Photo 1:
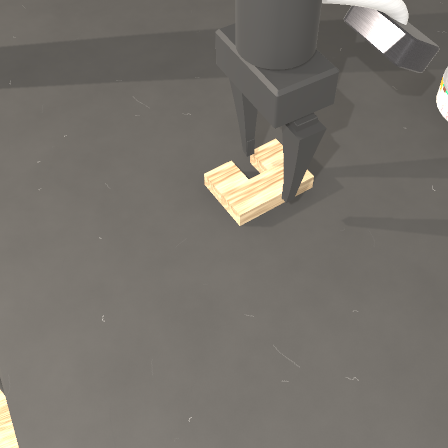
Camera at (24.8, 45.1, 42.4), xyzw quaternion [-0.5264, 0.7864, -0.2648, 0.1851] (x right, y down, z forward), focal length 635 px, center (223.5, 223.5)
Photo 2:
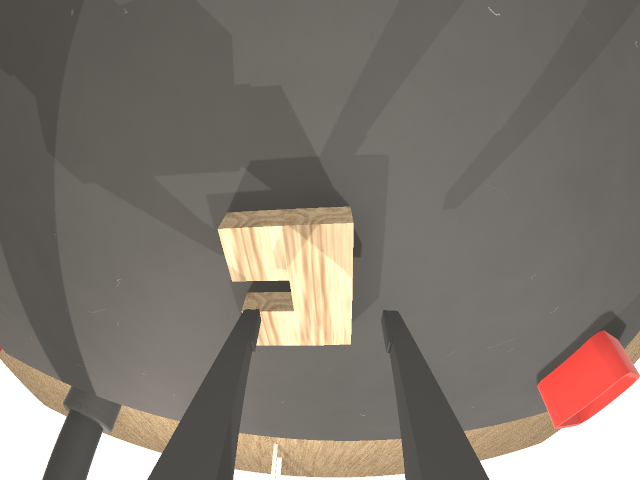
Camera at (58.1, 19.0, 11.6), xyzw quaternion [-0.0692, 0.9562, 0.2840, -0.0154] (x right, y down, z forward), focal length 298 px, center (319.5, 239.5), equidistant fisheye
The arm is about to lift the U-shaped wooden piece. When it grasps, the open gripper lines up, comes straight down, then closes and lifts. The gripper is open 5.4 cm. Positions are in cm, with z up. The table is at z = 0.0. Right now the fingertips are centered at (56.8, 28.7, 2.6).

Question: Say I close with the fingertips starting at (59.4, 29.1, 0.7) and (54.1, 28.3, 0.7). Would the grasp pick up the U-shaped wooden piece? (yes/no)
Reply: yes
